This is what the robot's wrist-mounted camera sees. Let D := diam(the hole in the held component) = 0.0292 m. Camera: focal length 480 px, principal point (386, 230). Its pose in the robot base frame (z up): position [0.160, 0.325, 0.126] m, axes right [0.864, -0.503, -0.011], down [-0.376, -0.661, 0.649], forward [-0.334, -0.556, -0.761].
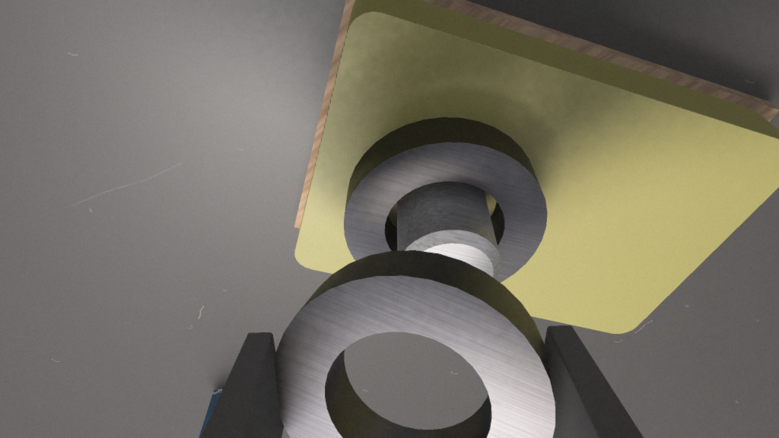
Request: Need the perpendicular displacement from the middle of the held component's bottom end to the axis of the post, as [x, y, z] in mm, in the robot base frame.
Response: [9.3, 0.2, 0.0]
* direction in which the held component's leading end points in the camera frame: [0.22, -0.32, 0.92]
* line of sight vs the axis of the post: 46.1°
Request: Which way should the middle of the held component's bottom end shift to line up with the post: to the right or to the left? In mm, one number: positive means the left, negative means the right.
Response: -8.5
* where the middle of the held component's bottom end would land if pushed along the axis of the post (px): (412, 290)
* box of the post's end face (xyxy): [406, 243, 493, 303]
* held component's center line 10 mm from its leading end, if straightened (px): (417, 416)
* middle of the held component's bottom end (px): (415, 367)
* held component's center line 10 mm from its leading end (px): (406, 400)
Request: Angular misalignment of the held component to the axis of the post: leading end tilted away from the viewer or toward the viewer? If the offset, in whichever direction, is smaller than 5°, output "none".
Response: away
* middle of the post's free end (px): (449, 275)
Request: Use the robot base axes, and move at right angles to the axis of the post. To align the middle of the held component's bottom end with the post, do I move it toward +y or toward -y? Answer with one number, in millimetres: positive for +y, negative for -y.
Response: 0.2
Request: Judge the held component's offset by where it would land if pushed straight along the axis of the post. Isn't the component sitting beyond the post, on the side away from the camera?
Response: Yes
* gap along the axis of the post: 20.3 mm
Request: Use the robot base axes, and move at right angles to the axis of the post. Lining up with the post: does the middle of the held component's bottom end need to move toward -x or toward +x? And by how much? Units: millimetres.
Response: +x, 9.3 mm
